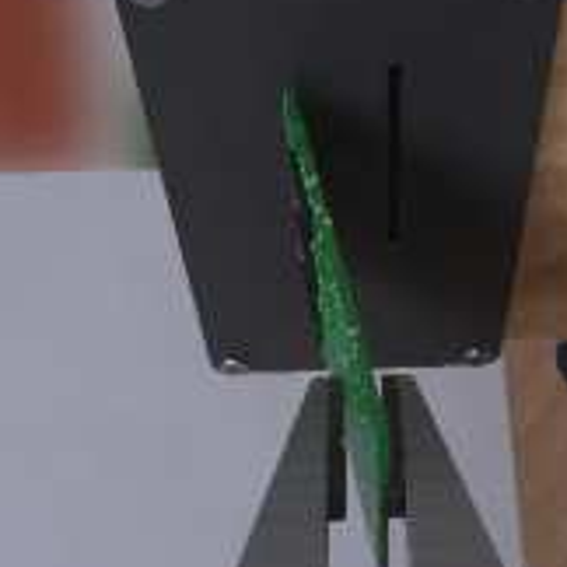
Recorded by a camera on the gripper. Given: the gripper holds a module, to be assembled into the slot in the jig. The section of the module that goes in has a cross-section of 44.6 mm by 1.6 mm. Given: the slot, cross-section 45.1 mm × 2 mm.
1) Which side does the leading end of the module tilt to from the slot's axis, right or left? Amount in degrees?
left, 12°

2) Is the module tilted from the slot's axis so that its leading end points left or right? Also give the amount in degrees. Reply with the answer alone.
left, 12°

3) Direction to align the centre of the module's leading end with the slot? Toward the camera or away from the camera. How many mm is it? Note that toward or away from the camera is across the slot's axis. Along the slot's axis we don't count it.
toward, 1.0 mm

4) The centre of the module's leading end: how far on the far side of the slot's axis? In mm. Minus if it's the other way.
1.0

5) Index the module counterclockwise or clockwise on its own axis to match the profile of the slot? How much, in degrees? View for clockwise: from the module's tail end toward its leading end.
0°
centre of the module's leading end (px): [296, 178]
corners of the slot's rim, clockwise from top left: [389, 68], [402, 67], [398, 244], [387, 244]
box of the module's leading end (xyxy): [281, 82, 308, 257]
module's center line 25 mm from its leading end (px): [325, 292]
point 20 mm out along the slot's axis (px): [400, 256]
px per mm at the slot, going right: 5.7
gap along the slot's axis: 1.8 mm
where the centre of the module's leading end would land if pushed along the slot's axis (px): [296, 170]
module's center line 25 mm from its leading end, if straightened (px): [293, 297]
